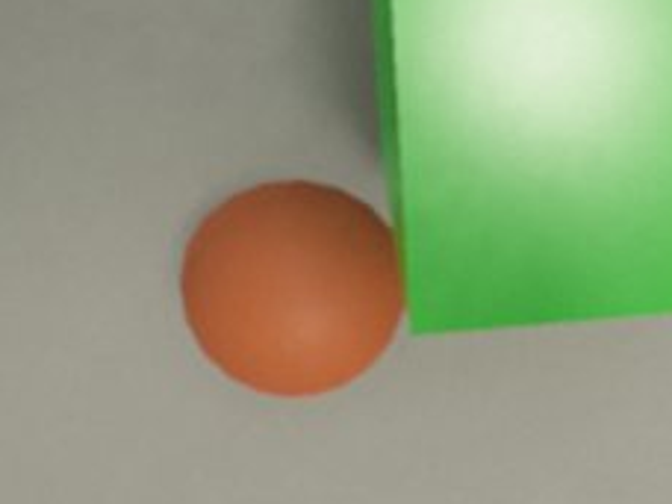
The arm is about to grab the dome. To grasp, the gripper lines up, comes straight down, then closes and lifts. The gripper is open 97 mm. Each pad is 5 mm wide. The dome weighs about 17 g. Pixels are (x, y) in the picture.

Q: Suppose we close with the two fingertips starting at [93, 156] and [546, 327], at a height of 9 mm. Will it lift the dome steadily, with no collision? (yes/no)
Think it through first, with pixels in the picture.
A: Way in: clear.
The fingers overlap it by 11 mm from their tips.
They meet a corner or a slope.
That's too steep for friction to hold.
Answer: no
